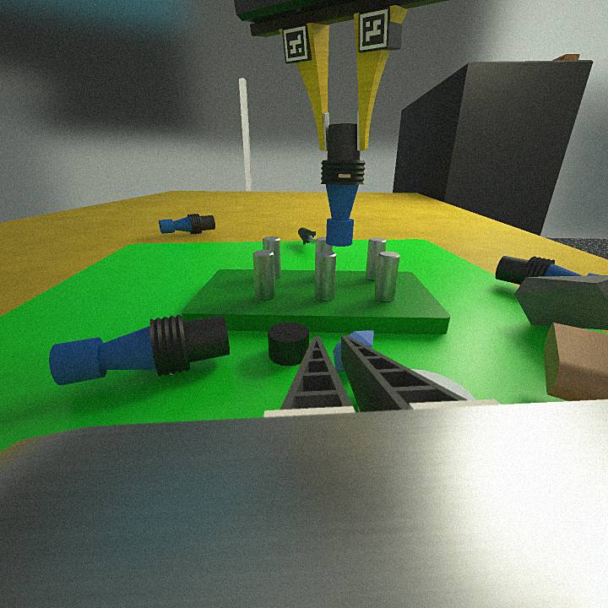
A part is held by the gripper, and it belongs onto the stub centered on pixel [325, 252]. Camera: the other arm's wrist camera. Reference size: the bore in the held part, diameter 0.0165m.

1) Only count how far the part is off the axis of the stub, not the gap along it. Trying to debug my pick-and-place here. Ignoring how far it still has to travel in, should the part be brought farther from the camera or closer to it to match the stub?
Closer

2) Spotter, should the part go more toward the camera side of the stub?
Yes

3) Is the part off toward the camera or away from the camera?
away from the camera

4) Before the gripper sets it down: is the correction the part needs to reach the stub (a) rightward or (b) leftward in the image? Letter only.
b

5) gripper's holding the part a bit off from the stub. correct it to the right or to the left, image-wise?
to the left

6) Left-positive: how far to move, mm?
10 mm
